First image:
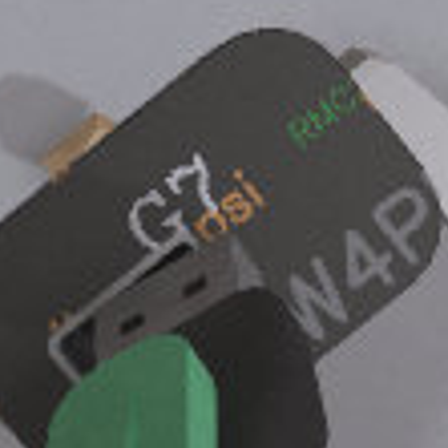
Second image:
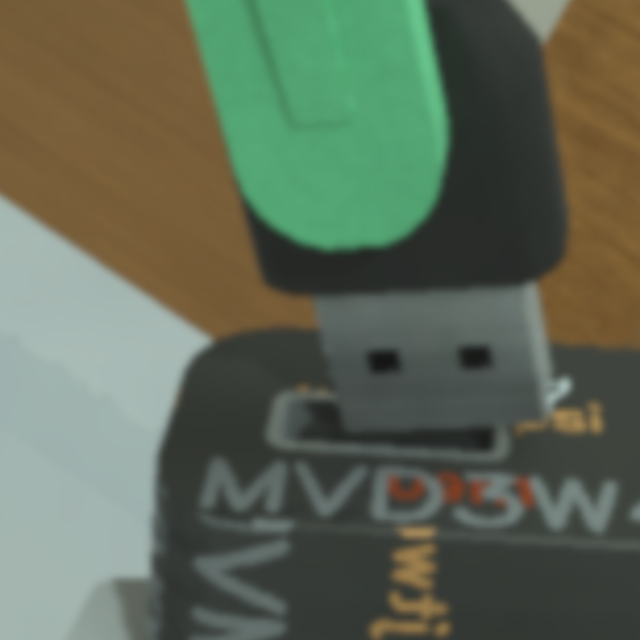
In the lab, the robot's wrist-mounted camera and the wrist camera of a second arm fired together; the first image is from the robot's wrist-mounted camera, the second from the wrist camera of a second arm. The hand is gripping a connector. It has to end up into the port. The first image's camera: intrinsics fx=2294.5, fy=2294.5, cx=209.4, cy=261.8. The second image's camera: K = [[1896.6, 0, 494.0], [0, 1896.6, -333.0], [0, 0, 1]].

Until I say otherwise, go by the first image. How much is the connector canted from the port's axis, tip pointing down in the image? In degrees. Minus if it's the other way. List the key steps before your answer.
Tip at (176, 290)
10 mm back along its center line: (184, 358)
If it were straight, that would be at (177, 304)
The difference has a component of 55.6 px down in the image
At about 14.25 px/mm, that's 55.6 / 14.25 = 3.9 mm
Its rear end leans asin(3.9 / 10) = 23° that way, so its tip points up in the image
Answer: -23
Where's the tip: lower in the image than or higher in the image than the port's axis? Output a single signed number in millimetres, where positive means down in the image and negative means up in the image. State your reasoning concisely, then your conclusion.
Tip at (176, 290), port at (141, 317)
Gap along the axis ≈ 1.8 mm
Pushed straight in, it lands at (176, 288)
Its miss has a component of 29.1 px up in the image
Scale that way ≈ 13.33 px/mm
Offset = 29.1 / 13.33 = 2.2 mm
Answer: -2.2
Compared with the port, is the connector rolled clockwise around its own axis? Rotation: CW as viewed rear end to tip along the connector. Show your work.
Across its tip, its midline runs from (108, 330) to (245, 250)
Matched to the port, that would run from (113, 336) to (240, 244)
So it's rolled about 6° clockwise
Answer: yes
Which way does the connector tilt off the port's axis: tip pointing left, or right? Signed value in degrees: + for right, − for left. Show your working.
Tip at (176, 290)
10 mm back along its center line: (184, 358)
If it were straight, that would be at (177, 304)
The difference has a component of 6.9 px right
At about 14.33 px/mm, that's 6.9 / 14.33 = 0.5 mm
Its rear end leans asin(0.5 / 10) = 3° that way, so its tip points left
Answer: -3
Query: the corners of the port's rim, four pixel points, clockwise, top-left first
(54, 344), (185, 238), (227, 291), (97, 396)
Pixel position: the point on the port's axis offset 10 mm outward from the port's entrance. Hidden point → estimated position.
(140, 332)
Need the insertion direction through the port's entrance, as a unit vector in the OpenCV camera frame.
[-0.02, -0.08, 1.00]
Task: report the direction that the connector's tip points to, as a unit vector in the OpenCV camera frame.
[-0.07, -0.46, 0.88]
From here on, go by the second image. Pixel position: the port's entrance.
(389, 425)
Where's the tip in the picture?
(448, 400)
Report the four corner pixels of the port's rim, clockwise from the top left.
(287, 398), (495, 410), (495, 454), (278, 441)
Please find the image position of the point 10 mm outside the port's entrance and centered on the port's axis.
(400, 263)
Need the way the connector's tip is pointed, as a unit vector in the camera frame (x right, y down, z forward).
[0.14, 0.89, 0.44]
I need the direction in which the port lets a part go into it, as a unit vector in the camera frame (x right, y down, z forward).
[-0.07, 0.99, 0.11]
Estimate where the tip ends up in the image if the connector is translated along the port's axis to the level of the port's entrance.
(446, 428)
